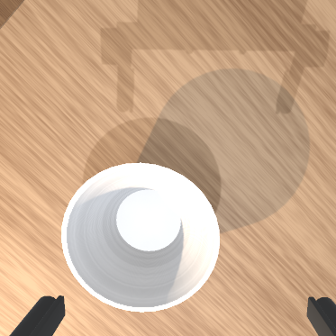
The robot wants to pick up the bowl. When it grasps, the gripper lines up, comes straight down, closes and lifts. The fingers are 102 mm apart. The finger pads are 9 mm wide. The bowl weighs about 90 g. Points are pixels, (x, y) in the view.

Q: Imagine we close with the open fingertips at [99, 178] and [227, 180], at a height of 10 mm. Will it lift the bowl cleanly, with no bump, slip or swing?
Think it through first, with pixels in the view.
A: Way in: a finger hits the bowl at [81, 186].
Answer: No.
